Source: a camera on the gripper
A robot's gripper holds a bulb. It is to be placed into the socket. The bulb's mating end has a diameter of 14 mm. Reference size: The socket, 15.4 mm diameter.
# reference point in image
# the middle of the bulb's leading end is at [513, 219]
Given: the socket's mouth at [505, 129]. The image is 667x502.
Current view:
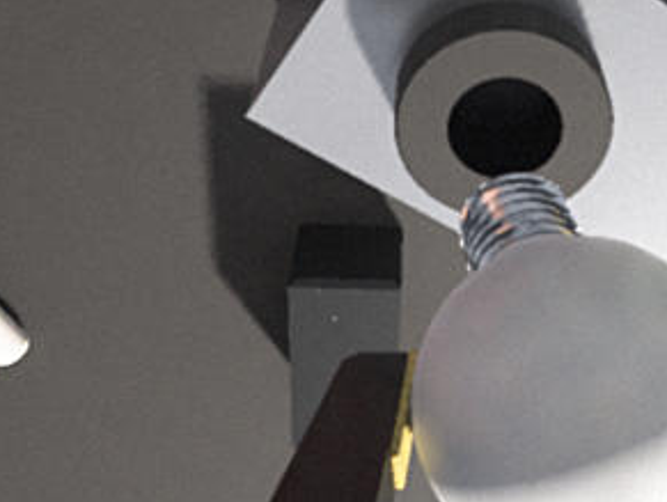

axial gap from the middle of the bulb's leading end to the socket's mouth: 16 mm
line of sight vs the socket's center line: 29.2°
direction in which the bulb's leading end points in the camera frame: [-0.24, -0.52, 0.82]
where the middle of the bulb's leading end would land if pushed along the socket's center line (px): [505, 152]
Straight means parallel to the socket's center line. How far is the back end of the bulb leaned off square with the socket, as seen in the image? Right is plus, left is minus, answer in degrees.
7.1°
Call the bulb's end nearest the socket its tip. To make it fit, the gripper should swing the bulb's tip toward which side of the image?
Right
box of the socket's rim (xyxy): [446, 77, 563, 179]
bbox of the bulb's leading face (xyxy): [458, 171, 567, 264]
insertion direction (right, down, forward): [-0.12, -0.54, 0.84]
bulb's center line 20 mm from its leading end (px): [549, 320]
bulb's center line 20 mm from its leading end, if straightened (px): [526, 323]
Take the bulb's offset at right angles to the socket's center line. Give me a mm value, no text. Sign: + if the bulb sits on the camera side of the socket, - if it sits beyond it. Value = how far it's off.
-3
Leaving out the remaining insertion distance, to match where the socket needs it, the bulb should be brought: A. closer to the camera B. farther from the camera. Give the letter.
A
